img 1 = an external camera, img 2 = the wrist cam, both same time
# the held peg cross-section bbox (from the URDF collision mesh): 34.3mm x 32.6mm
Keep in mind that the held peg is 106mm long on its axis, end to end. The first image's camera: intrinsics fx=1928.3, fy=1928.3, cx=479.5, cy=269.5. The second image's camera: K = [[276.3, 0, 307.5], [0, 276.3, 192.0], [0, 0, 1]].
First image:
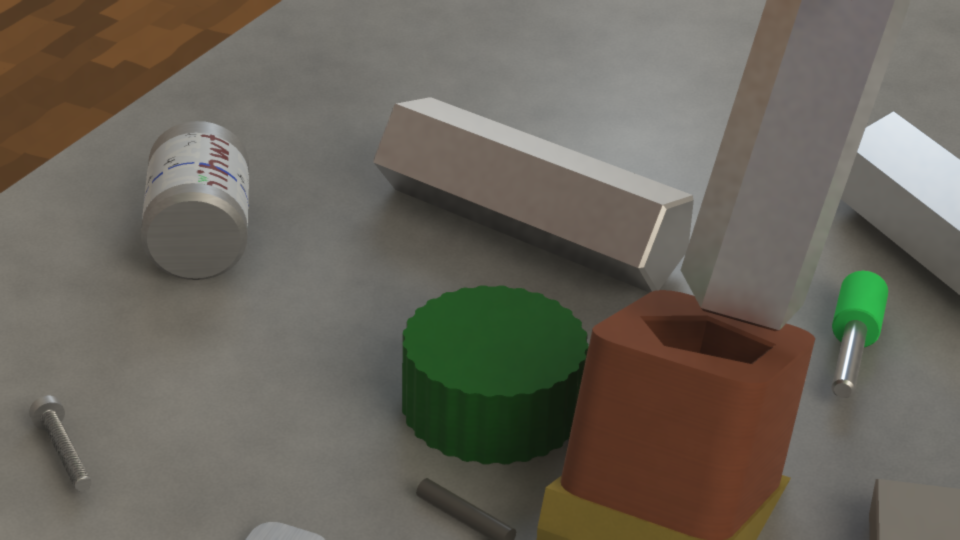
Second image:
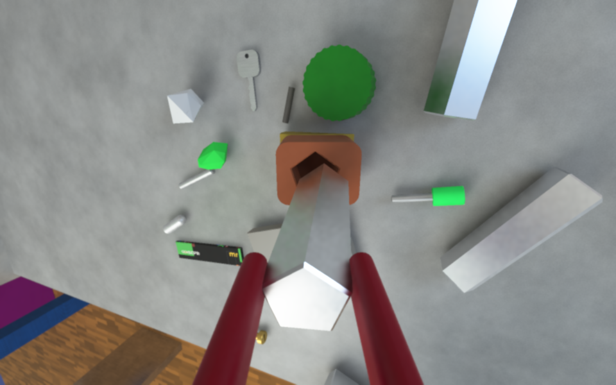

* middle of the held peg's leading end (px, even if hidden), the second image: [323, 186]

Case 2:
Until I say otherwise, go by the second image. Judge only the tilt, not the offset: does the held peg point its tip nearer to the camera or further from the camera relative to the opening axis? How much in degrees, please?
nearer, 6 deg

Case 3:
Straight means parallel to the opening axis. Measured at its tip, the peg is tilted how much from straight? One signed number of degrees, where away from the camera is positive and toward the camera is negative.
-6°
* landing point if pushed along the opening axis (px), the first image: [731, 337]
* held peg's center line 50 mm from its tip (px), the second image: [317, 223]
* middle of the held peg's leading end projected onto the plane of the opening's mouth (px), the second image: [322, 182]

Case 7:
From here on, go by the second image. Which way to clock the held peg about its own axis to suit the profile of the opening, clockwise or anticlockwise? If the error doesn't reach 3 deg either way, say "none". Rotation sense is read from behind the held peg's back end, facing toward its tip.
none

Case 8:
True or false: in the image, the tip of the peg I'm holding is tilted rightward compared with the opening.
True

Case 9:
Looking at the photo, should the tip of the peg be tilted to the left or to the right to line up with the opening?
To the left.
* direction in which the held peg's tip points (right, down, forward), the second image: [0.12, -0.42, 0.90]
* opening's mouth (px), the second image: [315, 176]
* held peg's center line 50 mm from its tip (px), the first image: [797, 130]
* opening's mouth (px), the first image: [707, 336]
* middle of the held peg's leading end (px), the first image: [740, 299]
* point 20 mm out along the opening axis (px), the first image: [724, 266]

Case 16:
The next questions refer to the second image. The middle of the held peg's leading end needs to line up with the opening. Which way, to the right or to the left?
left

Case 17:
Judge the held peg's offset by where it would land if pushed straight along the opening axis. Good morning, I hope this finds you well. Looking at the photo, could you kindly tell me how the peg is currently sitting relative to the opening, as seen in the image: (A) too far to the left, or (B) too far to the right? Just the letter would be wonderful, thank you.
B

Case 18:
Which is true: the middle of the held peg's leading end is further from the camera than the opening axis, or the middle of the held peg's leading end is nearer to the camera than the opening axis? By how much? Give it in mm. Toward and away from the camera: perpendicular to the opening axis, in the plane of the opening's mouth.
further, 6 mm

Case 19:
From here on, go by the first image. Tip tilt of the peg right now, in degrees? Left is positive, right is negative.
+5°

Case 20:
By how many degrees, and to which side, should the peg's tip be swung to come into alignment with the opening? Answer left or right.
5 degrees, right

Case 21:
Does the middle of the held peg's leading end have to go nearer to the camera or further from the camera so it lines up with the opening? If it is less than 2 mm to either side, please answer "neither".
nearer

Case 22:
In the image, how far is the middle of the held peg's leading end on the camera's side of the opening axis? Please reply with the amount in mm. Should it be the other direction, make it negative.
-5
